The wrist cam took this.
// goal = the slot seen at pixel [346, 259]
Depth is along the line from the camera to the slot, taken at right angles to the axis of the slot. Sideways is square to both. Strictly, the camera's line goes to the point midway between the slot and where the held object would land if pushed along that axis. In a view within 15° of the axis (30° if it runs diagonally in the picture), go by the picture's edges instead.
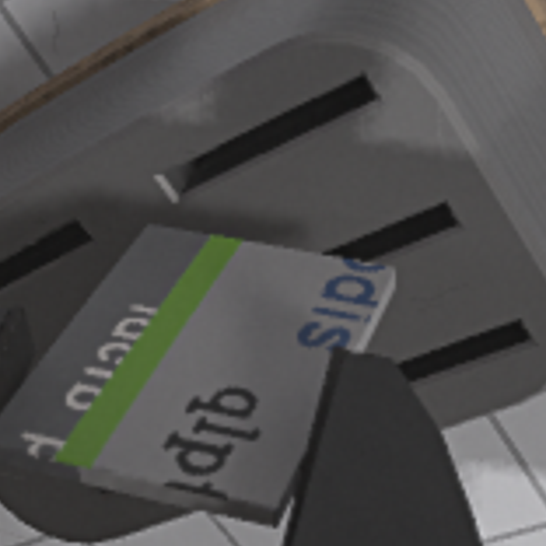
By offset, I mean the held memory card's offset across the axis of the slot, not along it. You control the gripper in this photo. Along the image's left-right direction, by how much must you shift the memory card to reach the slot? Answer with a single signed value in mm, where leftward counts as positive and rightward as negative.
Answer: -6.9 mm

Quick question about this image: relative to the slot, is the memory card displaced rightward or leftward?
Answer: It's displaced leftward.

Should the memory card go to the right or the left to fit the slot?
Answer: It should go to the right.

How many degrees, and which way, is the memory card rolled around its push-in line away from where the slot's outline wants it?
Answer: 33.8° clockwise.

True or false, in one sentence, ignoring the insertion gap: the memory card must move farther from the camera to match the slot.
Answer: True, it must move farther from the camera.

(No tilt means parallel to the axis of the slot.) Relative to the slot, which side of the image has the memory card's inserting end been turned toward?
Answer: Right

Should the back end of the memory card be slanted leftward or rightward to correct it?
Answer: It should be slanted rightward.
